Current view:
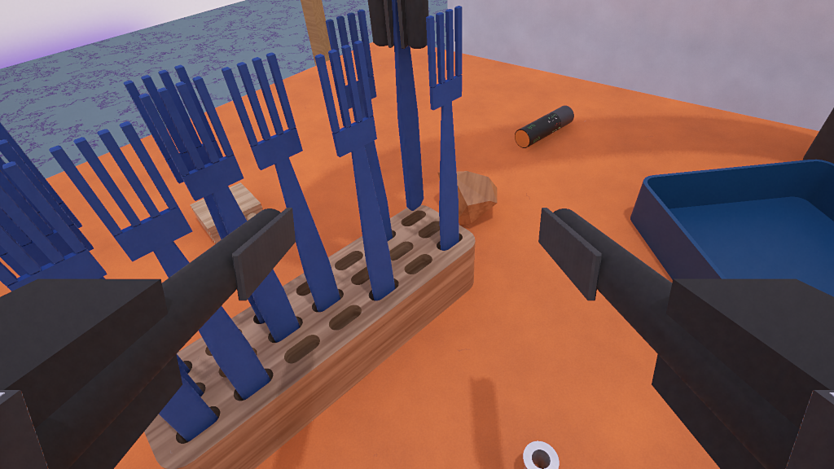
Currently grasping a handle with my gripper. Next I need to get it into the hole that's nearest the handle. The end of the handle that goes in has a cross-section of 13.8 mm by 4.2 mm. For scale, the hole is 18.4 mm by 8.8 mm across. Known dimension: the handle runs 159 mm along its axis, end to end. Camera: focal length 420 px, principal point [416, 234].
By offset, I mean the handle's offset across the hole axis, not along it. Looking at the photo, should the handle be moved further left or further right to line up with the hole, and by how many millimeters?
Further left, 2 mm
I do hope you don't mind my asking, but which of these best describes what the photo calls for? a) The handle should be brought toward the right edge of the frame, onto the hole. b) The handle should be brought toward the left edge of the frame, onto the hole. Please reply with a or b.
b
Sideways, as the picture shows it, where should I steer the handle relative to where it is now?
Further left
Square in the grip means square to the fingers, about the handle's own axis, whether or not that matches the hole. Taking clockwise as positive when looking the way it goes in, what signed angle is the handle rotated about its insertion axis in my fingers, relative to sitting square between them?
20°
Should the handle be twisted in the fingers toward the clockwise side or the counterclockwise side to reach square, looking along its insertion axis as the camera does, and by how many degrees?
the counterclockwise side, 20 degrees
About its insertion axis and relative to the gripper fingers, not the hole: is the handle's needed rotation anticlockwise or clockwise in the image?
anticlockwise
